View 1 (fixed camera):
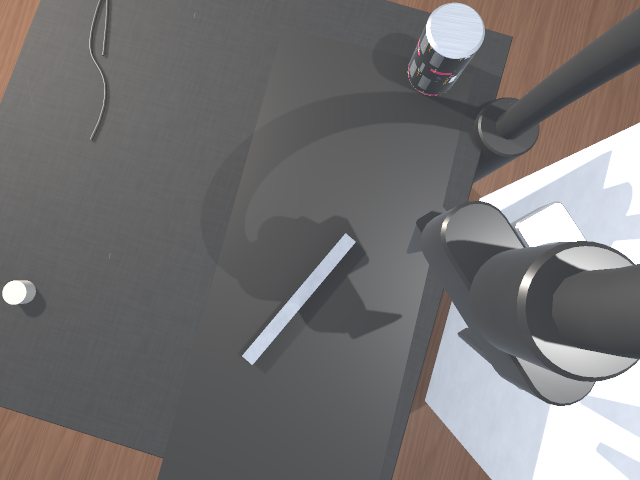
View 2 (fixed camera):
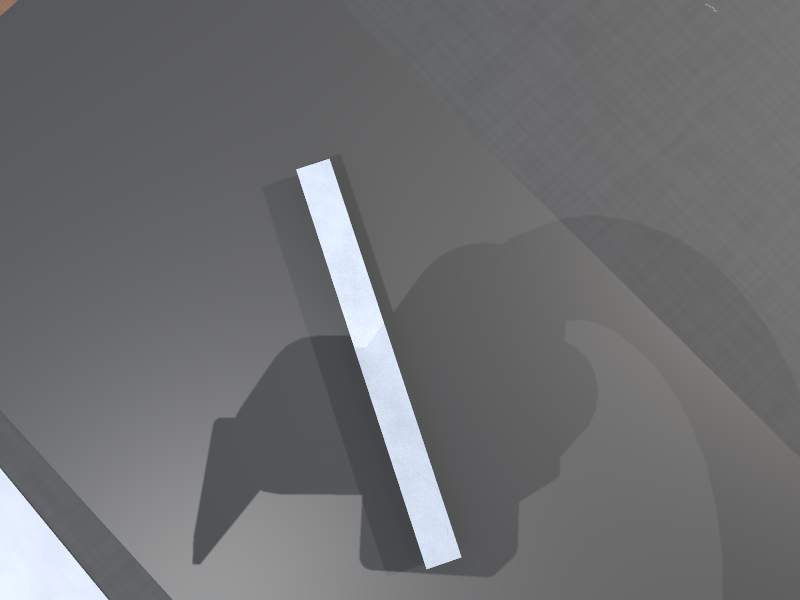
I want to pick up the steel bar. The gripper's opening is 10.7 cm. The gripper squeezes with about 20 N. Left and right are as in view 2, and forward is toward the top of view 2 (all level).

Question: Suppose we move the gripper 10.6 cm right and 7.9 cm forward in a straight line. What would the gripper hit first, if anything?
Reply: Nothing
